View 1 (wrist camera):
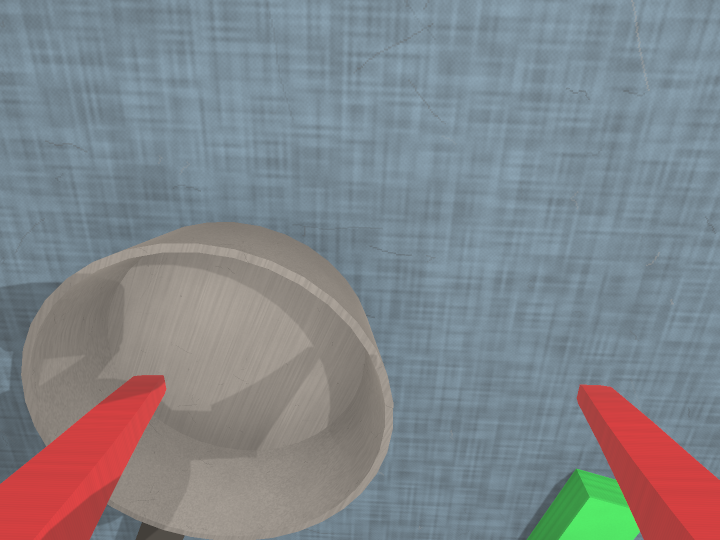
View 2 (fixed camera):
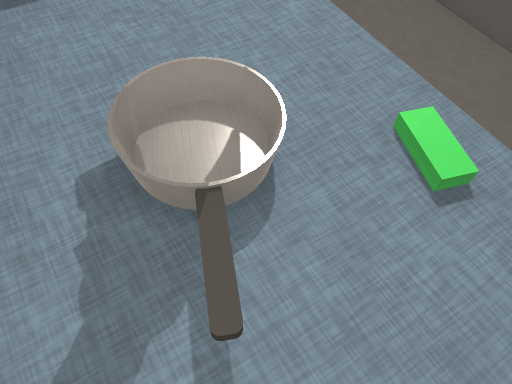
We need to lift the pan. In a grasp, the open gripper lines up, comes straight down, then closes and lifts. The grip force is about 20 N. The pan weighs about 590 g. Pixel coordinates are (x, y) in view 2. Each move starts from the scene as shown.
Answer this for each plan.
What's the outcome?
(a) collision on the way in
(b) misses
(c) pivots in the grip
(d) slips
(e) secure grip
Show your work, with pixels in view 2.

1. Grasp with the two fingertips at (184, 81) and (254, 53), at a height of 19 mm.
Way in: a finger hits the pan at (177, 59).
Answer: a

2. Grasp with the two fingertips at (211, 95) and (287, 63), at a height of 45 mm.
Way in: clear.
The fingers overlap it by 6 mm from their tips.
Width at the pads: 5 mm
Once gripped, the pads press on it about 20° from head-on.
Weight: about 590 g
Center of mass: (202, 144), 80 mm horizontally from the middle of where it's gripped
That's more twist than the pads can resist.
Answer: c
